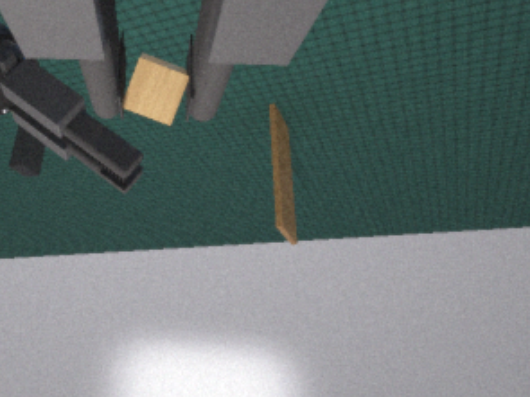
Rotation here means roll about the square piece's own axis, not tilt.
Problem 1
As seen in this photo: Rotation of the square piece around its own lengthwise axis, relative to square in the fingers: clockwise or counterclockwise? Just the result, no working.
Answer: Clockwise
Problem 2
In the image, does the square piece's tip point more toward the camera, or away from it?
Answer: Away
